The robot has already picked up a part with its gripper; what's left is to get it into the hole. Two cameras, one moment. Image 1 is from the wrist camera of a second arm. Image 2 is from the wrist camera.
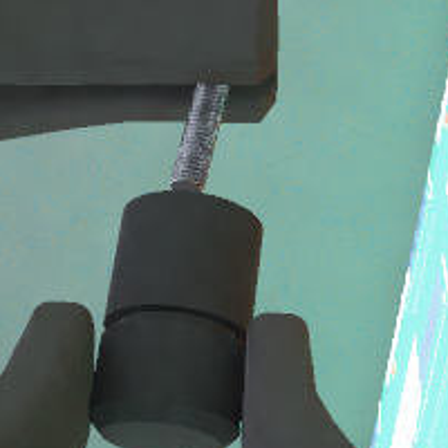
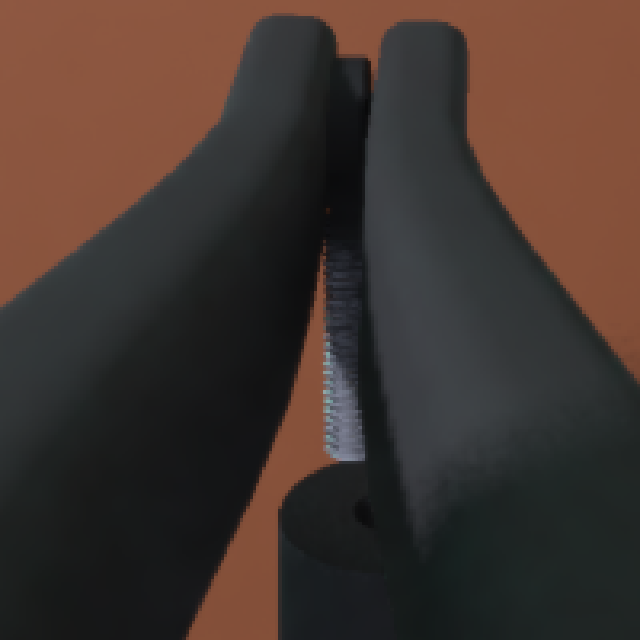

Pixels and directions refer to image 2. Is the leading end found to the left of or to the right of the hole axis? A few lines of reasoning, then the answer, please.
Leading end at [353, 449], hole at [390, 510]
Gap along the axis ≈ 5.5 mm
Pushed straight in, it lands at [352, 523]
Its miss has a component of 37.2 px left
Scale that way ≈ 14.57 px/mm
Offset = 37.2 / 14.57 = 2.6 mm
Answer: Left

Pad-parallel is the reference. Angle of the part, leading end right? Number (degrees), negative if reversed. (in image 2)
3

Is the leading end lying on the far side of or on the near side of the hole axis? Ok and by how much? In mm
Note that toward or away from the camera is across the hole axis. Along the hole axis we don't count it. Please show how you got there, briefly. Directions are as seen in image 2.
Image 2: leading end at [353, 449], hole at [390, 510]
Image 1: leading end at [186, 188], hole at [193, 223]
Let g be the gap along the axis, d the offset away from image 2's camera, and s the offset to the right in image 2
s ≈ -2.6 mm
In image 2 it looks 3.9 mm out along the axis: 0.86 g + 0.5 d + 0.01 s = 3.9
In image 1 it looks -1.3 mm across the axis (right is positive): 1.0 d - 0.1 s = -1.3
Solving: g = 5.5 mm, d = -1.6 mm
Answer: 1.6 mm to the near side

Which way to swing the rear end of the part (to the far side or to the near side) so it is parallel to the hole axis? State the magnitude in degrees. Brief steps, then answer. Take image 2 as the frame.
If it were straight, the part would be seen about 61° from end-on
It's seen about 67° from end-on
Its rear end leans 67 - 61 = 6° to the far side, so its leading end points to the near side
Answer: 6° to the near side
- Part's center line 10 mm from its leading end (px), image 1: [205, 114]
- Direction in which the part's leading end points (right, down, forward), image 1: [-0.19, 0.85, -0.49]
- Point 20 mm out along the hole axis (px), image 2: [395, 237]
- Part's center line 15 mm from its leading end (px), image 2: [352, 233]
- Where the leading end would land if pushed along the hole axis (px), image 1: [179, 232]
